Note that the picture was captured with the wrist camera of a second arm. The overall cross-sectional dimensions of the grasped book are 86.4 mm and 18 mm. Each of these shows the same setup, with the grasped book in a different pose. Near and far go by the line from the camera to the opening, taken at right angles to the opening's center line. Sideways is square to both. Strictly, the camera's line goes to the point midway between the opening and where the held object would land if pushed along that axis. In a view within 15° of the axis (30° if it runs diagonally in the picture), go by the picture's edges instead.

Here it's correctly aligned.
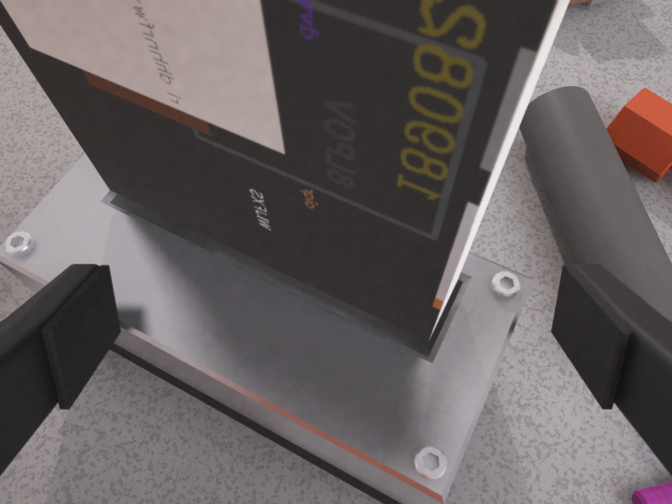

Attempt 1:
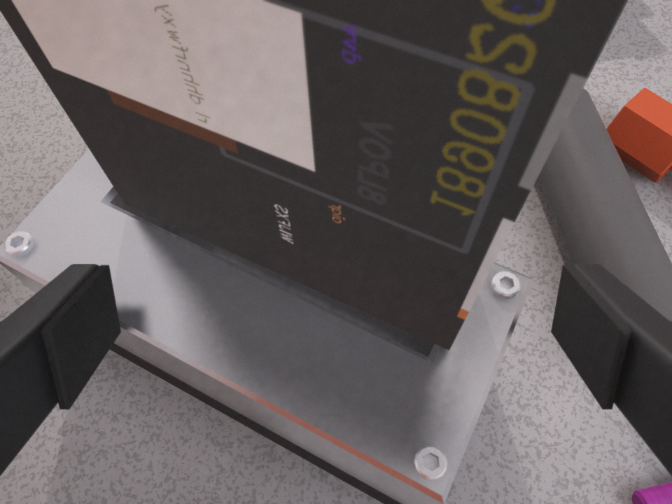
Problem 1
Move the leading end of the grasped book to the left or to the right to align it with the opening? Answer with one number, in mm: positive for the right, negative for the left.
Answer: -3.5
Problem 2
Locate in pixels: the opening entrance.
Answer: (277, 237)
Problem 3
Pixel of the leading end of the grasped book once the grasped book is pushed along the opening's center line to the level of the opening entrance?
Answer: (294, 245)

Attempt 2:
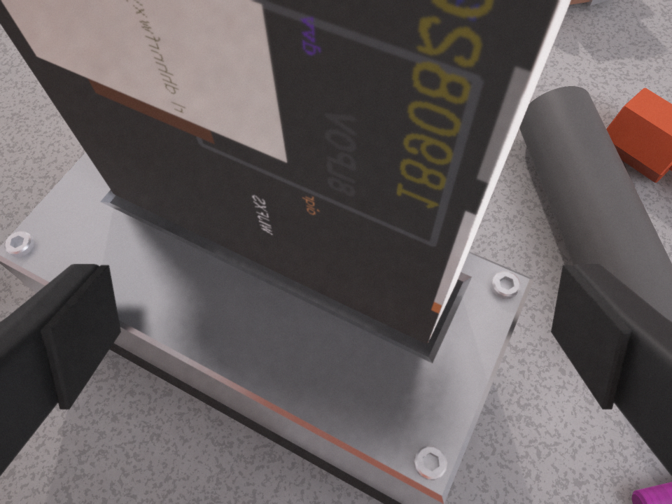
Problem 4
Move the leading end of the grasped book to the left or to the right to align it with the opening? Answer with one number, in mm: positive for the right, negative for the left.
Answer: -0.1
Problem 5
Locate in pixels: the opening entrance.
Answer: (277, 237)
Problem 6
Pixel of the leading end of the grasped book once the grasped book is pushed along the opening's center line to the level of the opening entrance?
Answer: (278, 236)

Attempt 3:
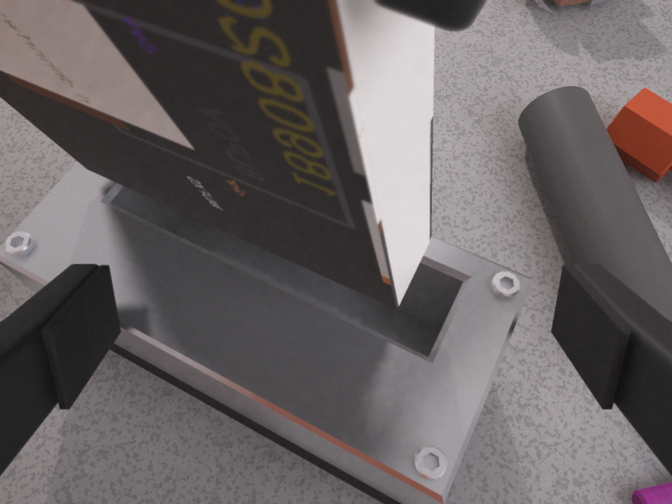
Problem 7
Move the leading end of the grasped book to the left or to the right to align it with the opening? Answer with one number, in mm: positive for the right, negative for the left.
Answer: +4.9
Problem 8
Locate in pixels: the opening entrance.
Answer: (277, 237)
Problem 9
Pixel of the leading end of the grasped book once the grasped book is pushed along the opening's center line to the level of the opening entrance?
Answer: (252, 218)

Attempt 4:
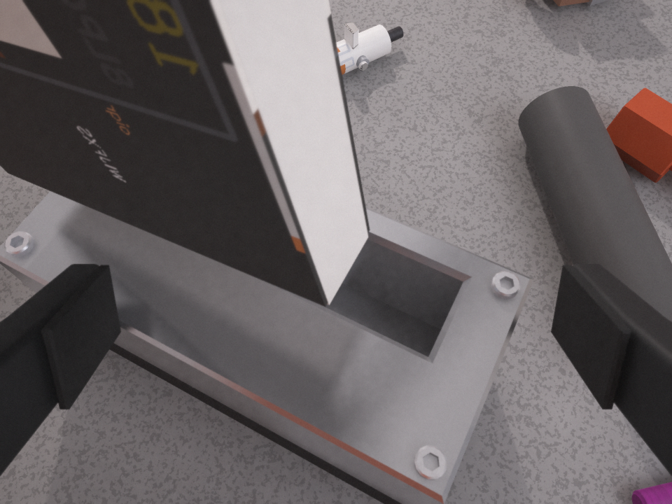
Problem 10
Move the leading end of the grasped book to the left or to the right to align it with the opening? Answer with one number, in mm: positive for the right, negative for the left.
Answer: +19.6
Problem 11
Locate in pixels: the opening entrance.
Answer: (277, 237)
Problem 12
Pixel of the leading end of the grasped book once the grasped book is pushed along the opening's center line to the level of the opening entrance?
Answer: (193, 242)

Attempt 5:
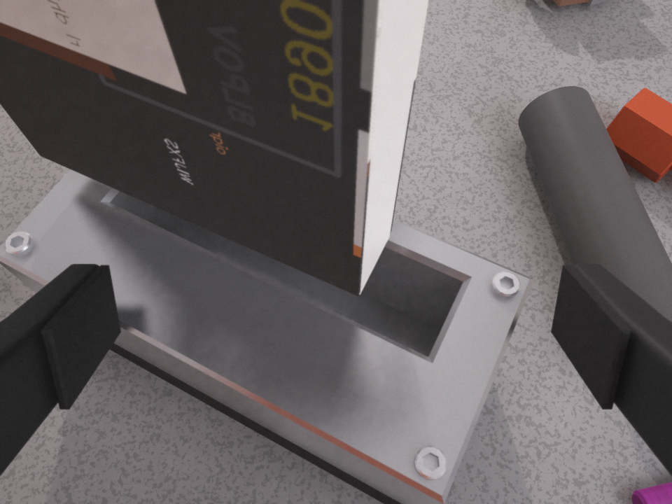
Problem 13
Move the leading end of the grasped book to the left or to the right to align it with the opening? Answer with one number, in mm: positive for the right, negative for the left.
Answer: +12.5
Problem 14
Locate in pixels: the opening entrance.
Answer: (277, 237)
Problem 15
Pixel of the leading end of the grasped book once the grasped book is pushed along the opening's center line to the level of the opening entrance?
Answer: (216, 212)

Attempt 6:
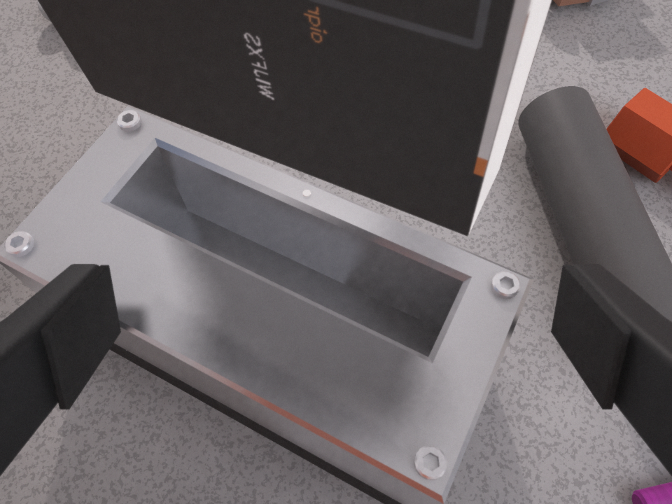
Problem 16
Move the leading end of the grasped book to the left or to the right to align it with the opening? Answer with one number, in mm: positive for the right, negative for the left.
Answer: -6.1
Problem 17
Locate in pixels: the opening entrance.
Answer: (277, 237)
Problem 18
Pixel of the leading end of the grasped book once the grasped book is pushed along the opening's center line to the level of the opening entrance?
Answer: (296, 203)

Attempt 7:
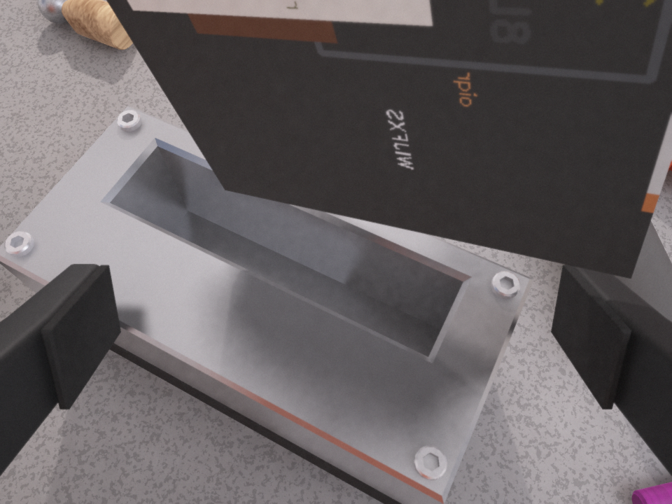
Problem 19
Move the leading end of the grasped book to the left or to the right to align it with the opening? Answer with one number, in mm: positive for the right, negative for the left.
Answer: -30.5
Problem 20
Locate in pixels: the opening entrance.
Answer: (277, 237)
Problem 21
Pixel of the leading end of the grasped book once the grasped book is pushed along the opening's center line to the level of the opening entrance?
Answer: (403, 243)
